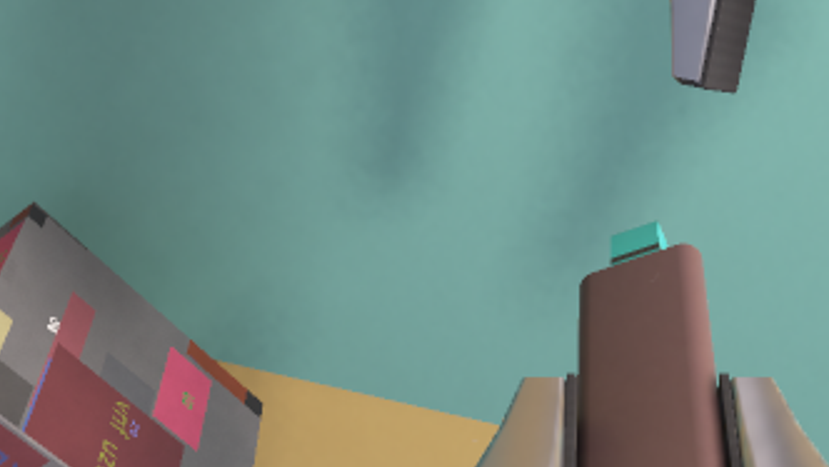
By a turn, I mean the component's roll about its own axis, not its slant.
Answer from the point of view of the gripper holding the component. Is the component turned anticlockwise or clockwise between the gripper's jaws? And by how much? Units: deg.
anticlockwise, 21.5°

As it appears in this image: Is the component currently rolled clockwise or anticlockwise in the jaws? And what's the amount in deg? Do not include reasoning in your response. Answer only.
anticlockwise, 21.5°

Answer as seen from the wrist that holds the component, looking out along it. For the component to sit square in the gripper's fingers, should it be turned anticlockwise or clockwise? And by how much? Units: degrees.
clockwise, 21.5°

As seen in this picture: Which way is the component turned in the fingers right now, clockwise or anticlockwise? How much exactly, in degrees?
anticlockwise, 21.5°
